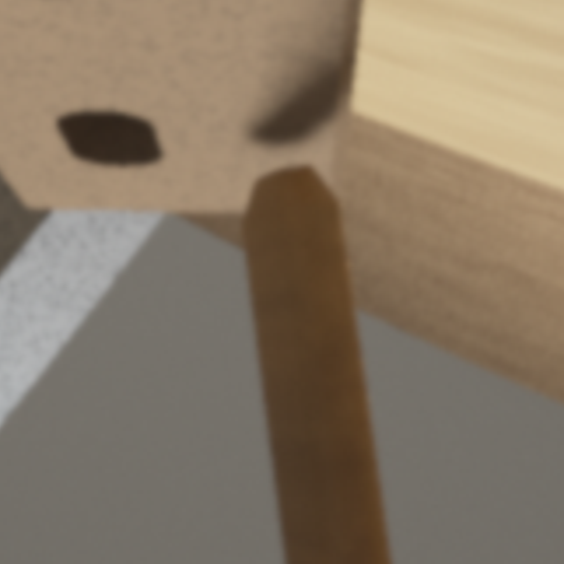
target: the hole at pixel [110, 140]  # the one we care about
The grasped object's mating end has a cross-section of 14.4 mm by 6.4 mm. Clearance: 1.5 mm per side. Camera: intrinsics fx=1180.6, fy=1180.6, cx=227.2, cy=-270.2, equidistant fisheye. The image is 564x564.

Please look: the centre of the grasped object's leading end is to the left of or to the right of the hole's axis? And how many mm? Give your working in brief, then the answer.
Leading end at [283, 173], hole at [110, 140]
Gap along the axis ≈ 3.6 mm
Pushed straight in, it lands at [283, 138]
Its miss has a component of 172.4 px to the right
Scale that way ≈ 10.31 px/mm
Offset = 172.4 / 10.31 = 16.7 mm
=> 16.7 mm right

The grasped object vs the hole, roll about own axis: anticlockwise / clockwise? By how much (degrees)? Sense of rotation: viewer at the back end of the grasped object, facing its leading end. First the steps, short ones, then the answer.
Across its leading end, its midline runs from [265, 175] to [302, 172]
Matched to the hole, that would run from [263, 176] to [303, 171]
So it's rolled about 22° clockwise
=> 22° clockwise

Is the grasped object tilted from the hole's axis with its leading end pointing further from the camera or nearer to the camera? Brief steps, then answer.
If it were straight, the grasped object would be seen about 73° from end-on
It's seen about 82° from end-on
Its back end leans 82 - 73 = 9° further from the camera, so its leading end points nearer to the camera
=> nearer

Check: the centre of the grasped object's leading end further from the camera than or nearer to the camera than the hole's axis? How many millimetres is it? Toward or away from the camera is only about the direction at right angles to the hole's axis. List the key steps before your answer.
Leading end at [283, 173], hole at [110, 140]
Gap along the axis ≈ 3.6 mm
Pushed straight in, it lands at [283, 138]
Its miss has a component of 5.3 px nearer to the camera
Scale that way ≈ 3.26 px/mm
Offset = 5.3 / 3.26 = 1.6 mm
=> 1.6 mm nearer

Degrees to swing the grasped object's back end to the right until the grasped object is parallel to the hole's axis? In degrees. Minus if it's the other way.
-7
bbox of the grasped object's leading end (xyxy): [255, 165, 313, 182]
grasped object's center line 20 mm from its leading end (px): [311, 377]
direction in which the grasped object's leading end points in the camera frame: [-0.12, -0.86, 0.50]
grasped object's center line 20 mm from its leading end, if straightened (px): [285, 378]
